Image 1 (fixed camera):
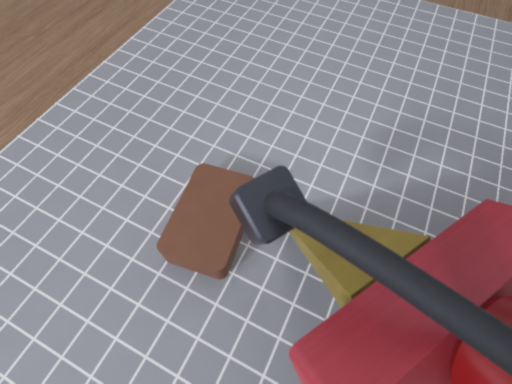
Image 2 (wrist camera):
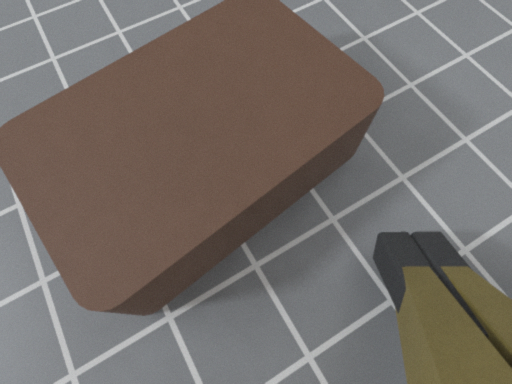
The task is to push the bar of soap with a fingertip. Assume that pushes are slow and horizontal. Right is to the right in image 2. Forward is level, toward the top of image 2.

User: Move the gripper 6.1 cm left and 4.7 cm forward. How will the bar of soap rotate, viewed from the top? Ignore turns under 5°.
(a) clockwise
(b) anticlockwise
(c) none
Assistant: b
